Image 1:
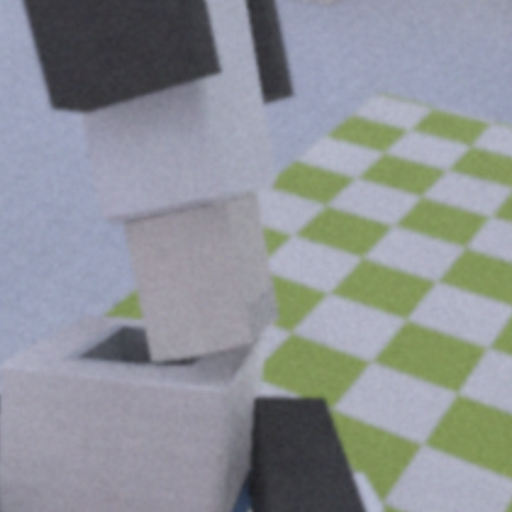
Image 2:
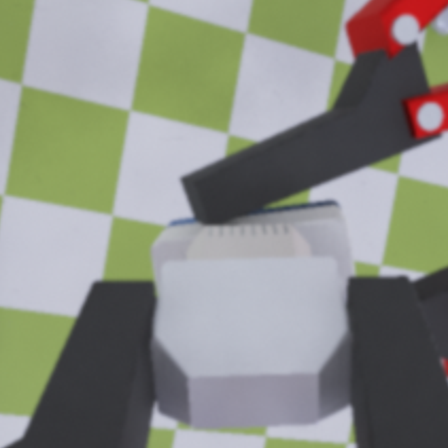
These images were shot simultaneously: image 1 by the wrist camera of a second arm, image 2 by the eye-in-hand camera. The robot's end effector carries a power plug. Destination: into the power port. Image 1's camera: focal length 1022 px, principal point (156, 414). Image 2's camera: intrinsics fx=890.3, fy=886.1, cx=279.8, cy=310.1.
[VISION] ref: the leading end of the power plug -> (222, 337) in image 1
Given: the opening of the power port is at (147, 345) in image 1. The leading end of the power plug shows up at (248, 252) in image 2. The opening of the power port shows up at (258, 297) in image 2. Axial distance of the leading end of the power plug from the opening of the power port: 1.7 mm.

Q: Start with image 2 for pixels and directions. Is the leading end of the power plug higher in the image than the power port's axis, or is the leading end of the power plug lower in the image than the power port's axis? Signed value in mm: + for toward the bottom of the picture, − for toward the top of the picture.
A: -7.9
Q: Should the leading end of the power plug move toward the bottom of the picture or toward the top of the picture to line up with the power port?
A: Down
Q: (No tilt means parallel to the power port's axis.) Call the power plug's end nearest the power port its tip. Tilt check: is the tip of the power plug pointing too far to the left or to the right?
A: left
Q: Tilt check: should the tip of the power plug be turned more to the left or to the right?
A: right
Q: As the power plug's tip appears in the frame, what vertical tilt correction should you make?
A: Tip tilted down
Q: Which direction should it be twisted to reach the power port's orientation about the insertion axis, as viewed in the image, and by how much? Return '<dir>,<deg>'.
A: counterclockwise,6
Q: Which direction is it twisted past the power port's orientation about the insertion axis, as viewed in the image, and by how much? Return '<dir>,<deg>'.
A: clockwise,6
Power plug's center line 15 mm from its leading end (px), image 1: (195, 197)
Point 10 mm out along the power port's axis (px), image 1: (153, 253)
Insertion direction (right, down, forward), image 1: [-0.06, 0.96, 0.26]
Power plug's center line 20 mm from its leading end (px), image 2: (251, 314)
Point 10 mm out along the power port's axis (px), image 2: (256, 313)
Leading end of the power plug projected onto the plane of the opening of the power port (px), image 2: (249, 250)
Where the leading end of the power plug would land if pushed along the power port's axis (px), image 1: (221, 352)
